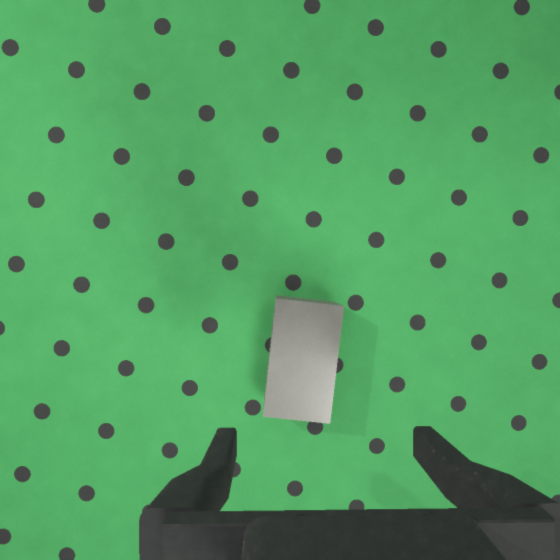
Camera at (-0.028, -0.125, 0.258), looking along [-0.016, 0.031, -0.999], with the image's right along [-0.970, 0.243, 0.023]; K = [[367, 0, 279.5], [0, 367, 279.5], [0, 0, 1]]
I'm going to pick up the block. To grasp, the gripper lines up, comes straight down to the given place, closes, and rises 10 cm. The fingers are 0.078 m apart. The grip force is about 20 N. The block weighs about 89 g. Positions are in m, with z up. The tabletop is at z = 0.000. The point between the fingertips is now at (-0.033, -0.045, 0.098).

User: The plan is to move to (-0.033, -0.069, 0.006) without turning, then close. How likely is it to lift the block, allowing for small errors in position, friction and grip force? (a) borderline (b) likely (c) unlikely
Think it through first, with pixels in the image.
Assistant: Open fingertips: (241, 346) and (354, 346)
Their height above the table: 0.006 m
Way in: clear.
The fingers overlap it by 0.026 m from their tips.
Width at the pads: 0.042 m
Once gripped, the pads press on it about 5° from head-on.
Weight: about 89 g
Center of mass: (301, 355), 0.004 m horizontally from the middle of where it's gripped
The pads can hold that.
Answer: b

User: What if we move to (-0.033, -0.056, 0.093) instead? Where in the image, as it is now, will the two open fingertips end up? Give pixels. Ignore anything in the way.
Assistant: (232, 416) and (403, 415)

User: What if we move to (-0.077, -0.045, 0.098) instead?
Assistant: (334, 418) and (508, 417)
